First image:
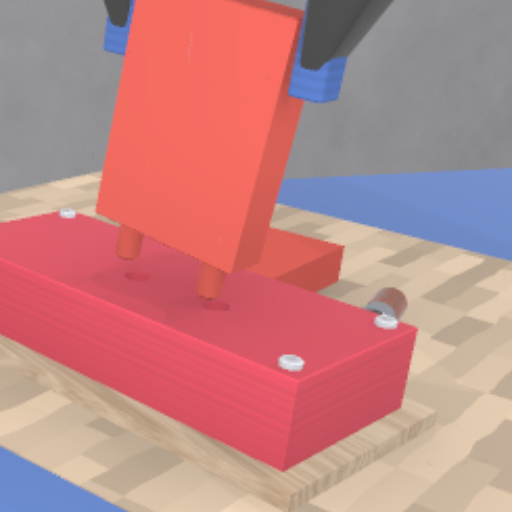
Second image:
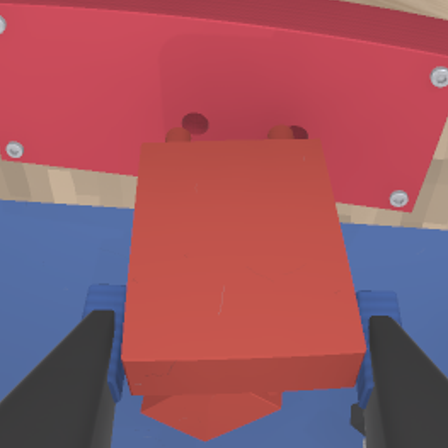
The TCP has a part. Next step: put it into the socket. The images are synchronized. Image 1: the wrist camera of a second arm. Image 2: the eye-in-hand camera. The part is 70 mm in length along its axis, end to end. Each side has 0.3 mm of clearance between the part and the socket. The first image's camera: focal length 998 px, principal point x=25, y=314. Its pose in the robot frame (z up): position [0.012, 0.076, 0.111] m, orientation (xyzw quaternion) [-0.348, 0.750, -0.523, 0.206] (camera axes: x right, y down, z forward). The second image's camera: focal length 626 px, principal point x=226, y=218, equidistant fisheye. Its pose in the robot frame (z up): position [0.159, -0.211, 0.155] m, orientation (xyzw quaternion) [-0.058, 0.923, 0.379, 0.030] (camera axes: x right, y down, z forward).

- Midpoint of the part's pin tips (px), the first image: x=165, y=274
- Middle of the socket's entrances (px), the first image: x=175, y=290
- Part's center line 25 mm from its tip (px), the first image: x=187, y=182
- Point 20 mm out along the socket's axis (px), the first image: x=184, y=214
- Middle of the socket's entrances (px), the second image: x=244, y=130
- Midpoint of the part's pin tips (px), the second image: x=229, y=134
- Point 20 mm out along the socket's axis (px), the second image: x=238, y=180
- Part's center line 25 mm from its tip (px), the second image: x=233, y=202
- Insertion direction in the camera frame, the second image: [0.10, -0.70, 0.71]
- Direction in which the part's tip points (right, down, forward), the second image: [-0.03, -0.71, 0.71]
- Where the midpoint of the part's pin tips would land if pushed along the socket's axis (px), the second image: x=230, y=127
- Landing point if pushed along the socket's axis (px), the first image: x=164, y=286
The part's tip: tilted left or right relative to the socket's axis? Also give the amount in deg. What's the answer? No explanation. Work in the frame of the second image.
8° left
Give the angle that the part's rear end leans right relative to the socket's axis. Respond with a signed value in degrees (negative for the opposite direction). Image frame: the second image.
8
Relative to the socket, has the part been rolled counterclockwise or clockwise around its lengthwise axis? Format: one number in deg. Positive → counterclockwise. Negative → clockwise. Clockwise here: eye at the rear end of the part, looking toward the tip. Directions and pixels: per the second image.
5
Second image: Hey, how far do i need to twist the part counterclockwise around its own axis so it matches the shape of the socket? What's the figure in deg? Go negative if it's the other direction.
-5
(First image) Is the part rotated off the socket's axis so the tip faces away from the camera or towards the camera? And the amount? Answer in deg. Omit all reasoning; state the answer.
5° away
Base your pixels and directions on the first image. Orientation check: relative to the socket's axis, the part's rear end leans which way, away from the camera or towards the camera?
Towards
